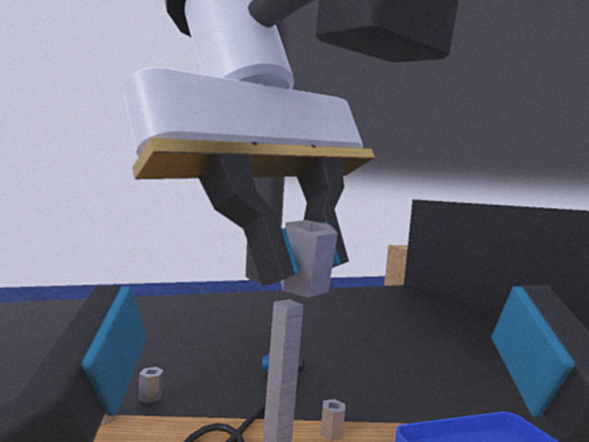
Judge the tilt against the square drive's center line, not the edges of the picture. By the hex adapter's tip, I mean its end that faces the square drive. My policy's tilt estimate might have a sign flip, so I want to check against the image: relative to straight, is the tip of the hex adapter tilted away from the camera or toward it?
The tip is tilted away from the camera.
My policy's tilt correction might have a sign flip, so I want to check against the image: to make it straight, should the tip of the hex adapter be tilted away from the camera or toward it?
The tip should be tilted toward the camera.
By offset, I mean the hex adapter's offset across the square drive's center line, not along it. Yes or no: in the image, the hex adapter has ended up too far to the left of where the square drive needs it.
No
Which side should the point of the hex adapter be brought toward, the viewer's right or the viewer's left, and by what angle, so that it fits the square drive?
The viewer's right, 2°
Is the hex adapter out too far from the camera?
Yes
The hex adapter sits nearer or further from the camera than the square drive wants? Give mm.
Further, 6 mm.
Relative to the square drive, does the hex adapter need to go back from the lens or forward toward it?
Forward toward the lens, 6 mm.
